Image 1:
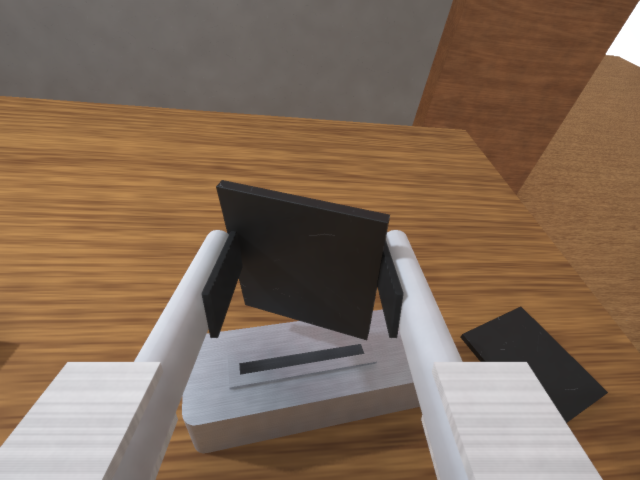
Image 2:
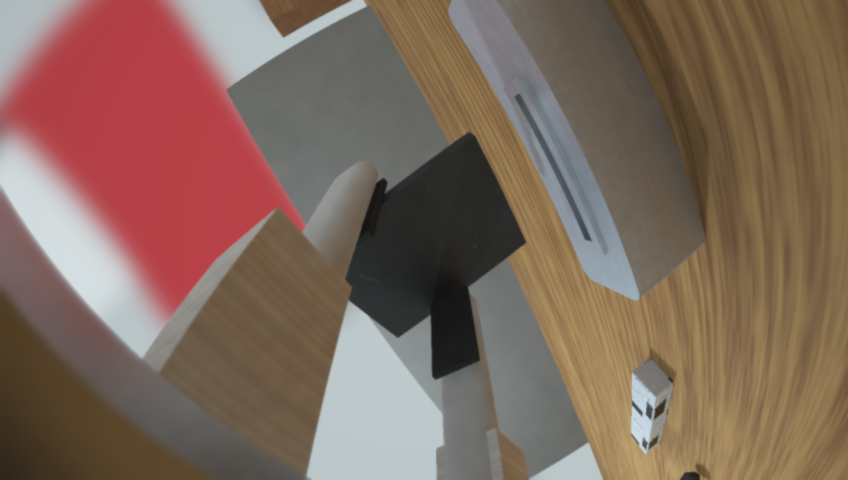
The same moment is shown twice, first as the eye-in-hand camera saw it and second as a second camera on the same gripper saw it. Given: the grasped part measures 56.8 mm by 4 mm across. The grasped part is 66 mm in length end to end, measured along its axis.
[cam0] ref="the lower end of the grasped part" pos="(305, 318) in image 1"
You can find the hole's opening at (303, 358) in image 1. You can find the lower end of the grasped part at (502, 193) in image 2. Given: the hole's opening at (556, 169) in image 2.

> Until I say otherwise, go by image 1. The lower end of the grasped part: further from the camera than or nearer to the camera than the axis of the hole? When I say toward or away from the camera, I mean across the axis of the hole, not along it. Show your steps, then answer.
Image 1: leading end at (305, 318), hole at (303, 358)
Image 2: leading end at (502, 193), hole at (556, 169)
Let g be the gap along the axis, d the offset away from image 1's camera, and s the offset to the right in image 1
s ≈ -2.6 mm
In image 1 it looks 16.5 mm out along the axis: 0.46 g + 0.89 d + 0.01 s = 16.5
In image 2 it looks 21.1 mm out along the axis: 0.91 g + 0.35 d - 0.22 s = 21.1
Solving: g = 19.2 mm, d = 8.6 mm
Final answer: Further

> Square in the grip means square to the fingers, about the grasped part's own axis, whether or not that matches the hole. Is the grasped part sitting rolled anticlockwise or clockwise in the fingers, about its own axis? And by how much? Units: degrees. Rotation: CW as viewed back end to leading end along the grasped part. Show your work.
Across its leading end, its midline runs from (247, 301) to (368, 336)
Square in the fingers, that would run from (240, 318) to (369, 318)
So it's rolled about 19° clockwise
Final answer: 19 deg clockwise

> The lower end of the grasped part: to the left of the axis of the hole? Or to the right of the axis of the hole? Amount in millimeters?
2.6 mm left

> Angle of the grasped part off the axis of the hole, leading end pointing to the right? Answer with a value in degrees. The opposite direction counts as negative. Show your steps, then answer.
Leading end at (305, 318)
50 mm back along its center line: (300, 236)
If it were straight, that would be at (318, 238)
The difference has a component of 17.9 px to the left
At about 2.9 px/mm, that's 17.9 / 2.9 = 6.2 mm
Its back end leans asin(6.2 / 50) = 7° that way, so its leading end points to the right
Final answer: 7

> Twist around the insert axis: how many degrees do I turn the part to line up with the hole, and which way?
32°, counterclockwise

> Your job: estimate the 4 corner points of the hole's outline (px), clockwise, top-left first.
(239, 363), (361, 343), (364, 353), (240, 374)

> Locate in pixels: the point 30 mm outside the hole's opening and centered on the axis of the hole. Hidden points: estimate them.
(310, 322)

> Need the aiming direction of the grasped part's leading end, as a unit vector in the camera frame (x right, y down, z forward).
[0.00, 0.72, 0.70]

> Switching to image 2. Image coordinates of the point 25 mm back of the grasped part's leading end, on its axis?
(446, 235)

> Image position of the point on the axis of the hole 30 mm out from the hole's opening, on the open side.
(484, 212)

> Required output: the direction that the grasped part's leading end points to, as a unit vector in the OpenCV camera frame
[0.80, -0.60, -0.03]

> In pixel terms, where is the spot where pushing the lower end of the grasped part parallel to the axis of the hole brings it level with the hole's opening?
(544, 168)

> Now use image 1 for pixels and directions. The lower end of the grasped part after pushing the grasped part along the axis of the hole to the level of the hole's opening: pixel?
(301, 340)

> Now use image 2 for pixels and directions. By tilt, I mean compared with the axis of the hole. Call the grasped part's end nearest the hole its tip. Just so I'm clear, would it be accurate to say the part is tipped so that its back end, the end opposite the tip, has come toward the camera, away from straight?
No

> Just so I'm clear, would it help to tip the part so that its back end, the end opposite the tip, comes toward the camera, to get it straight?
Yes

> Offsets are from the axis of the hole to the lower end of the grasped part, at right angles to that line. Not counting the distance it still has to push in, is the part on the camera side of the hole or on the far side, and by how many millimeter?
On the far side, 8.7 mm.
